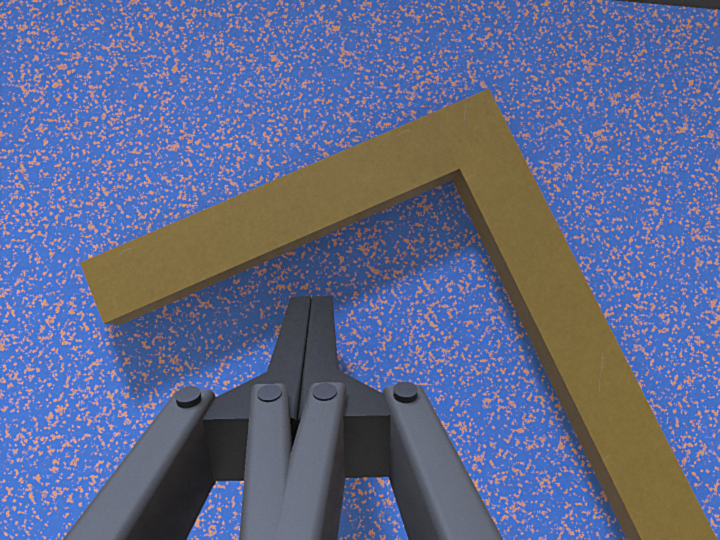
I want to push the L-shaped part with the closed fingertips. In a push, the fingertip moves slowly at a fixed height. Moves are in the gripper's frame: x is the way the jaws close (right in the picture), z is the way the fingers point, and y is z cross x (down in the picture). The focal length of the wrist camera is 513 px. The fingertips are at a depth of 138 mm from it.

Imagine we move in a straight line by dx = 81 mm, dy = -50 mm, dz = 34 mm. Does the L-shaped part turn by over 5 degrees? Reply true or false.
true

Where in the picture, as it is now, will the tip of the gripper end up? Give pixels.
(592, 105)

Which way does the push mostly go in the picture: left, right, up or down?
right

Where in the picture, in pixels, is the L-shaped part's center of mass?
(435, 275)
